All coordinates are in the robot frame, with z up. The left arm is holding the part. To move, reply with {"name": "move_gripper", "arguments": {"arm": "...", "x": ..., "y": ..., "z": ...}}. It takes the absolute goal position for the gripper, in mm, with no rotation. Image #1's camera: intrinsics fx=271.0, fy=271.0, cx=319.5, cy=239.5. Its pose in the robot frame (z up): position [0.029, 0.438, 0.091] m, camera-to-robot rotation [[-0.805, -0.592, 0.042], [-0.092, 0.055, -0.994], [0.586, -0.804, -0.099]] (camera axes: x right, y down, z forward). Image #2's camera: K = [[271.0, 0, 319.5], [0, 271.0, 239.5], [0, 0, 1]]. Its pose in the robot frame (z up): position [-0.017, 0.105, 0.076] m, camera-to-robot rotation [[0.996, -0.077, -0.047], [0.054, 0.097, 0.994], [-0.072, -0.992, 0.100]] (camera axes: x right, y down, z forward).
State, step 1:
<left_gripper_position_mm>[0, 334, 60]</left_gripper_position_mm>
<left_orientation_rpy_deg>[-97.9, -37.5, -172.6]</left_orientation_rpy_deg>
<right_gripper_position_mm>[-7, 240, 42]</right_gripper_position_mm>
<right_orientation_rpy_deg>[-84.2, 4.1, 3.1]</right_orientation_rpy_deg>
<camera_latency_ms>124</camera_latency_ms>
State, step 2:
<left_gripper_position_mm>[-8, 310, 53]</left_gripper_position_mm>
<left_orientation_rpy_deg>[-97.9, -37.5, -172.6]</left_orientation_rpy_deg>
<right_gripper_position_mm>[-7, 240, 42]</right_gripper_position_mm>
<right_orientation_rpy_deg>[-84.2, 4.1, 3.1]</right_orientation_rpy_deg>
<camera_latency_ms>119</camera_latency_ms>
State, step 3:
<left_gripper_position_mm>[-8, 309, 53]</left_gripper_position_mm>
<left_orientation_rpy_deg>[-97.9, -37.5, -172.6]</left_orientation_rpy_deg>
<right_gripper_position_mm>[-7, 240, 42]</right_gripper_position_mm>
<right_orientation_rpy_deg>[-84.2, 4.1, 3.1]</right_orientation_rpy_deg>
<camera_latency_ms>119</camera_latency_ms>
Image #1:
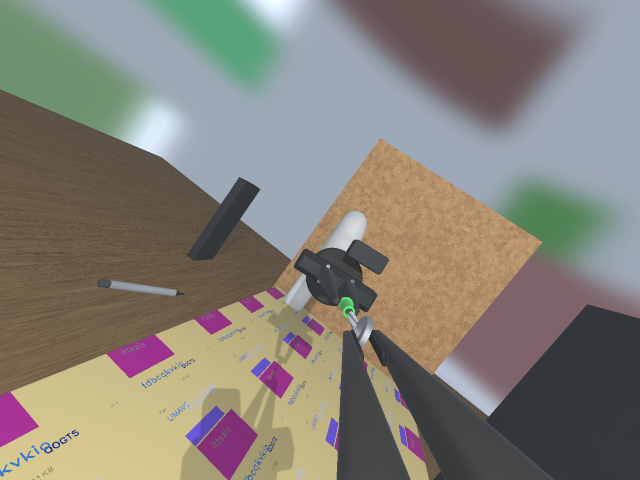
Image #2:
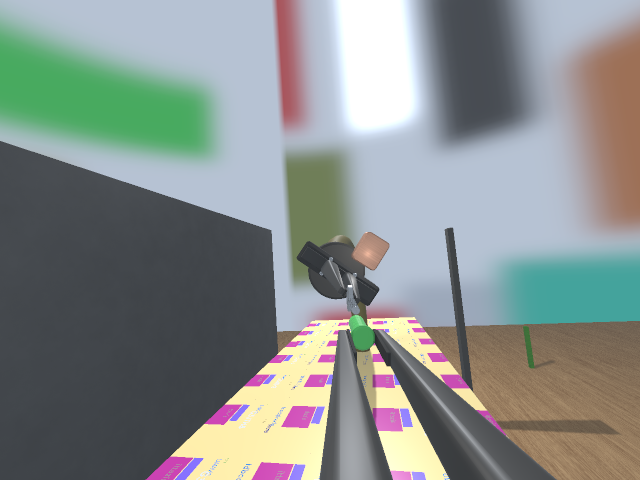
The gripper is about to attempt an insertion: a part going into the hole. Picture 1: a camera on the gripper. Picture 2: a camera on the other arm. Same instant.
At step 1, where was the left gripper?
[0, 334, 60]

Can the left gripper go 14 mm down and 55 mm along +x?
{"name": "move_gripper", "arguments": {"arm": "left", "x": 47, "y": 309, "z": 39}}

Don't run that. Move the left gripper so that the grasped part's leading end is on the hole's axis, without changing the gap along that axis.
{"name": "move_gripper", "arguments": {"arm": "left", "x": -10, "y": 309, "z": 51}}
